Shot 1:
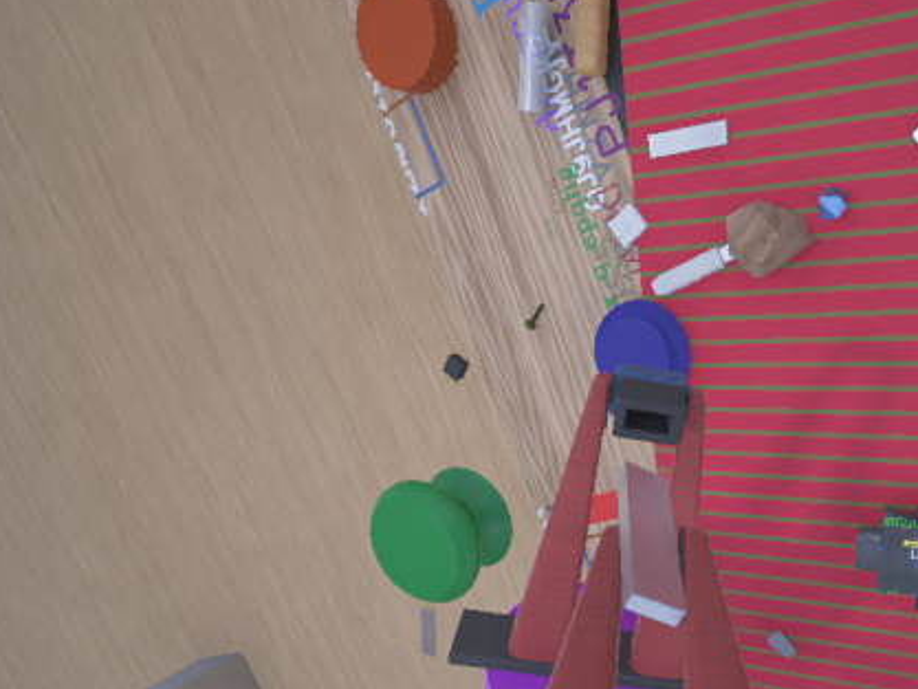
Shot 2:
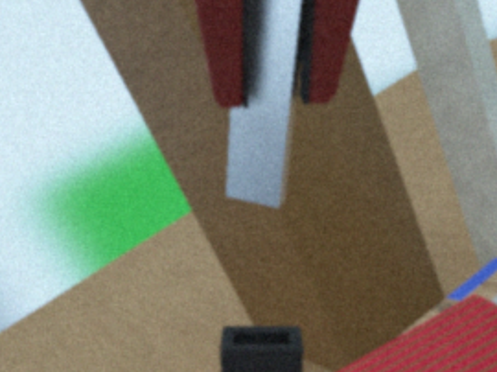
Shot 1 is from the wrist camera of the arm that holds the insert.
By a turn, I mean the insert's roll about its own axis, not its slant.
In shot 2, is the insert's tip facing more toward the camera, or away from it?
Away
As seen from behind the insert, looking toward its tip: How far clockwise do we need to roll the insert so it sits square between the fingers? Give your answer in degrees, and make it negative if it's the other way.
-28.2
